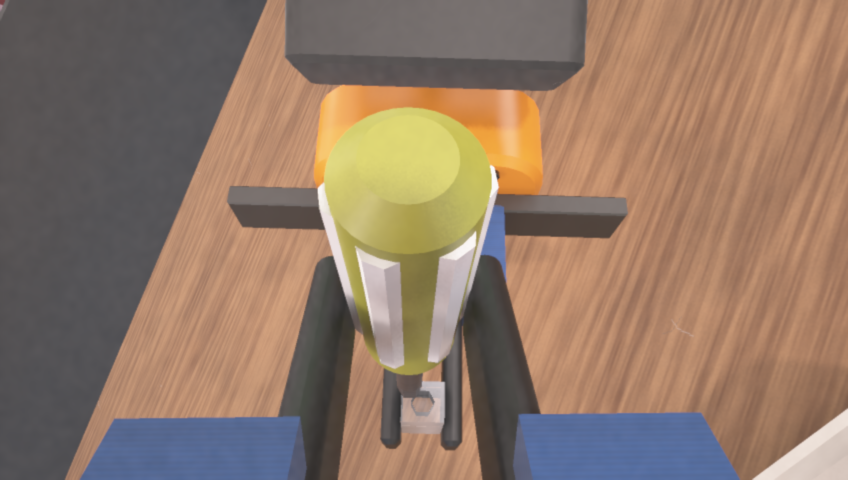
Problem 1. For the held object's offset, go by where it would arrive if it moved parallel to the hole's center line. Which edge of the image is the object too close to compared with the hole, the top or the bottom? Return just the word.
top
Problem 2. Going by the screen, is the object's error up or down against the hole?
The error is up on the screen.
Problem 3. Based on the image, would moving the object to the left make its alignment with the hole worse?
Yes
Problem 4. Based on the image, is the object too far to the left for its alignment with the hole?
Yes
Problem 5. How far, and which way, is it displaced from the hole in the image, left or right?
3 mm left
